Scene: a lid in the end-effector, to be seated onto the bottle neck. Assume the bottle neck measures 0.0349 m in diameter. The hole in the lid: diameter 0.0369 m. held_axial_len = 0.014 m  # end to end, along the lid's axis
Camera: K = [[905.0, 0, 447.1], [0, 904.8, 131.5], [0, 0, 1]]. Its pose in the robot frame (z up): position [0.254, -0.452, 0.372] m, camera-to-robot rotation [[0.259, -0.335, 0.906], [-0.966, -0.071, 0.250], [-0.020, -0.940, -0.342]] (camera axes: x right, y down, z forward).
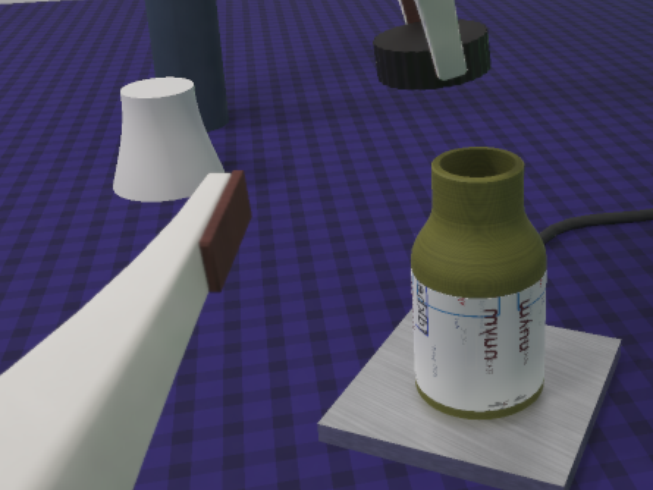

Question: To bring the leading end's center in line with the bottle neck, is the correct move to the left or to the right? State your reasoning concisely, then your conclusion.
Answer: Leading end at [434, 71], bottle neck at [477, 162]
Gap along the axis ≈ 36.6 mm
Pushed straight on, it lands at [436, 165]
Its miss has a component of 40.9 px to the left
Scale that way ≈ 2.68 px/mm
Offset = 40.9 / 2.68 = 15.3 mm
Answer: Right
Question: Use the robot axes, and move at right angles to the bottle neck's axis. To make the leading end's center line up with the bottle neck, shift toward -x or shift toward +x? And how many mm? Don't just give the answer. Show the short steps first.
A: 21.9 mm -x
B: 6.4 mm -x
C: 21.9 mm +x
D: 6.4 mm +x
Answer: Move to the right ≈ 15.2 mm, along [0.26, -0.97, 0.00]
Move further from the camera ≈ 2.5 mm, along [0.97, 0.26, 0.00]
x: 15.2 × 0.26 + 2.5 × 0.97 = 6.4 mm
Answer: D
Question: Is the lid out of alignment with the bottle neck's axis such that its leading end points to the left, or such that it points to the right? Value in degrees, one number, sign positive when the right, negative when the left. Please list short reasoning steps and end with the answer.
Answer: Leading end at [434, 71]
10 mm back along its center line: [431, 44]
If it were straight, that would be at [433, 43]
The difference has a component of 2.4 px to the left
At about 2.82 px/mm, that's 2.4 / 2.82 = 0.9 mm
Its tail end leans asin(0.9 / 10) = 5° that way, so its leading end points to the right
Answer: +5
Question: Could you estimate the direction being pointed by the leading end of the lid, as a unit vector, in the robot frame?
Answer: [0.05, -0.08, -1.00]
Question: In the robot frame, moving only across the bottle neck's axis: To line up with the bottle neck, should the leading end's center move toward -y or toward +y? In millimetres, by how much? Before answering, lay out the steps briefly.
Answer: Move to the right ≈ 15.2 mm, along [0.26, -0.97, 0.00]
Move further from the camera ≈ 2.5 mm, along [0.97, 0.26, 0.00]
y: 15.2 × -0.97 + 2.5 × 0.26 = -14.1 mm
Answer: 14.1 mm -y
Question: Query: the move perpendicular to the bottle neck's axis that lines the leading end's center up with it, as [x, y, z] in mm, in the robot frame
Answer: [6.3, -14.1, 0.0]
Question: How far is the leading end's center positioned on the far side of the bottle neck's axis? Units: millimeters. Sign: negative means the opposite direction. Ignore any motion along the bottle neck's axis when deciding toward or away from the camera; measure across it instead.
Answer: -2.5
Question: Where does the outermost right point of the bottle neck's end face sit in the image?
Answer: [522, 161]
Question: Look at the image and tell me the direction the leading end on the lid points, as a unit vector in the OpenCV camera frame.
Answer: [0.11, 0.93, 0.36]
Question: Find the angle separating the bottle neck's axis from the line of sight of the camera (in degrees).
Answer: 68
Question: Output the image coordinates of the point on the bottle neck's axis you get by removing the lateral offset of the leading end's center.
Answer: [476, 68]
